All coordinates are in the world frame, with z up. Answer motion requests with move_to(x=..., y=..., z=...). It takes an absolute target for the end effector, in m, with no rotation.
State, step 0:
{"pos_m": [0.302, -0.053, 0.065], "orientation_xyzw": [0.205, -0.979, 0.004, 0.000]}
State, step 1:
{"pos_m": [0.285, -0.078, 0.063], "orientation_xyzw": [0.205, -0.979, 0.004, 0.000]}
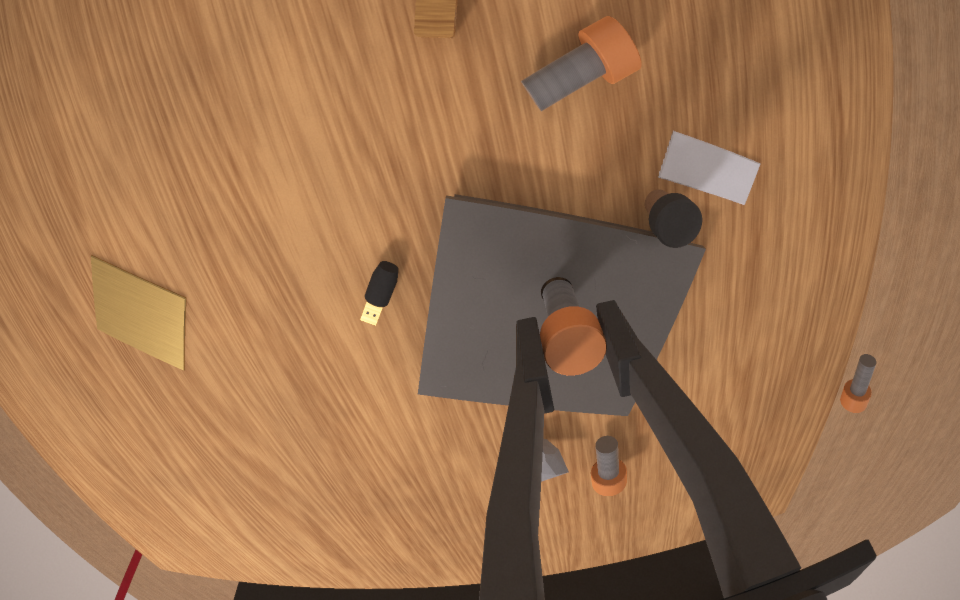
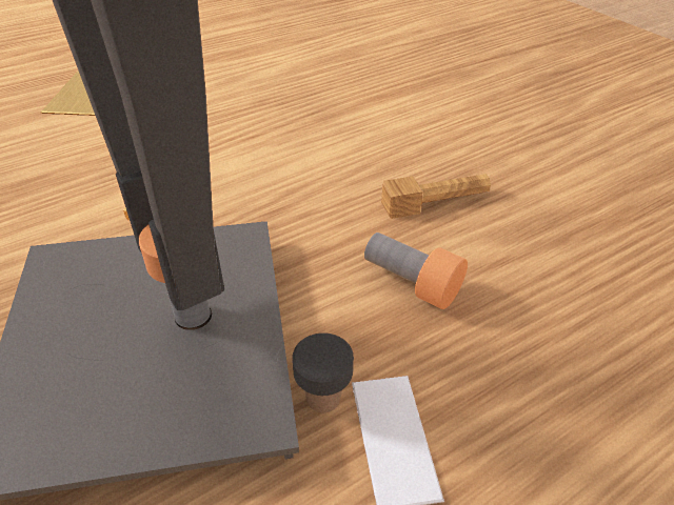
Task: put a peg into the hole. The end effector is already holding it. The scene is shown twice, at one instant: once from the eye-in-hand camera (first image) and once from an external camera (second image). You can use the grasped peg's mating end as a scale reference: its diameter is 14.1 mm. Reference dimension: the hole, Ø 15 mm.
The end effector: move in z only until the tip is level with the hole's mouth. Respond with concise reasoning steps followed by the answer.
Now at [0.285, -0.078, 0.063]
Move by [0.000, 0.000, -0.001]
x: 0.285 + 0.000 = 0.285
y: -0.078 + 0.000 = -0.078
z: 0.063 - 0.001 = 0.062
Final answer: move_to(x=0.285, y=-0.078, z=0.062)
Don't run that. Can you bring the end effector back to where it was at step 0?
move_to(x=0.302, y=-0.053, z=0.065)
